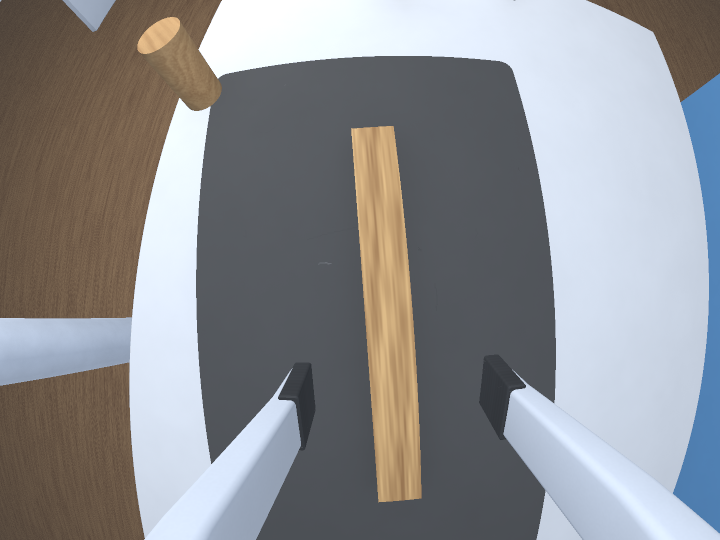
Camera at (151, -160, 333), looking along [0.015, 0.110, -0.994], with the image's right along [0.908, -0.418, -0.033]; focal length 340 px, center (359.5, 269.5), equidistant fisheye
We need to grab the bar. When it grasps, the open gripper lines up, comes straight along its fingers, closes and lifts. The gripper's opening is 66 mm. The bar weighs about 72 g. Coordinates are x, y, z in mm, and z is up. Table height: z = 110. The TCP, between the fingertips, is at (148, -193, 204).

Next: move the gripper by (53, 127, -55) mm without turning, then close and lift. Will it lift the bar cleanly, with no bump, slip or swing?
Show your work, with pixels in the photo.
Open fingertips: (326, 130) and (433, 127)
Their height above the table: 39 mm
Way in: clear.
Between the pads: nothing. They close 22 mm short of it.
Answer: No.

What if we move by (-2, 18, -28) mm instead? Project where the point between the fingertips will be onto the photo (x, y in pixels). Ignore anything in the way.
(374, 338)

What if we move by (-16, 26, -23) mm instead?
(338, 337)

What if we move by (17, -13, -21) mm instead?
(440, 384)

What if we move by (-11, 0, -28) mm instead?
(373, 381)

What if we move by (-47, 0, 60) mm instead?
(238, 508)

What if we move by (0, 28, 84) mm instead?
(363, 348)

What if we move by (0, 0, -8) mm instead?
(397, 381)
